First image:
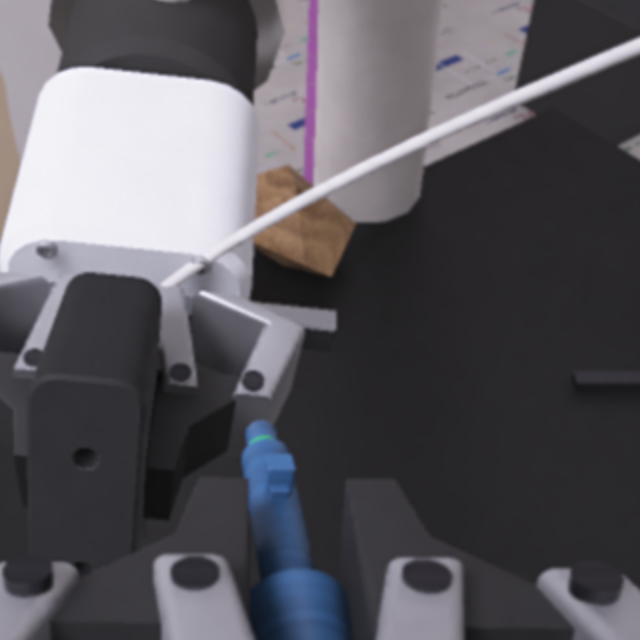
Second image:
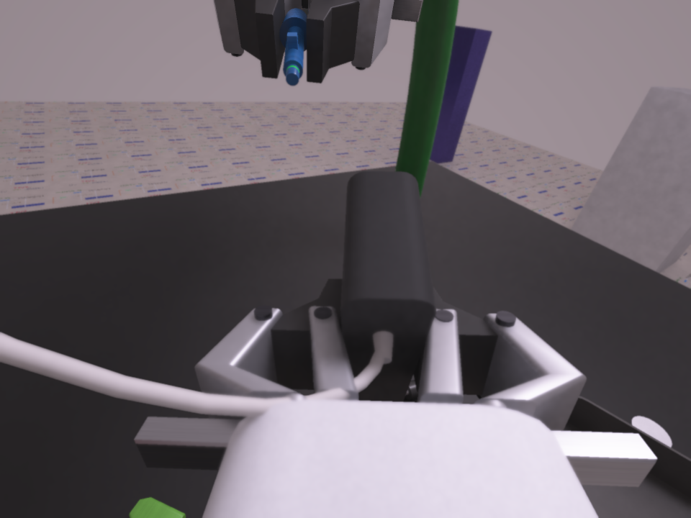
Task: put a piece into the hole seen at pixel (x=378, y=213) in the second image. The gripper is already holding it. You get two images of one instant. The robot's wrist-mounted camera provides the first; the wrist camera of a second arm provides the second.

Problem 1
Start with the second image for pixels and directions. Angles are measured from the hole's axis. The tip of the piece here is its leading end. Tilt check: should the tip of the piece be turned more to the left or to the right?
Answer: left

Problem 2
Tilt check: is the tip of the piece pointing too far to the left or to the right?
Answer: right

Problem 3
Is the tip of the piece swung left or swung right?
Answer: It's swung right.

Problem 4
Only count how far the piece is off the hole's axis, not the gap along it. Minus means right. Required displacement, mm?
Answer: -30 mm

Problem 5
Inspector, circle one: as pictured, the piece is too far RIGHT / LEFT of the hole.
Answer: Left

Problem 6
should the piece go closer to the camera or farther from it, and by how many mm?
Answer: farther from the camera, 24 mm

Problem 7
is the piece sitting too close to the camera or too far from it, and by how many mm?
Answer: too close to the camera, 24 mm
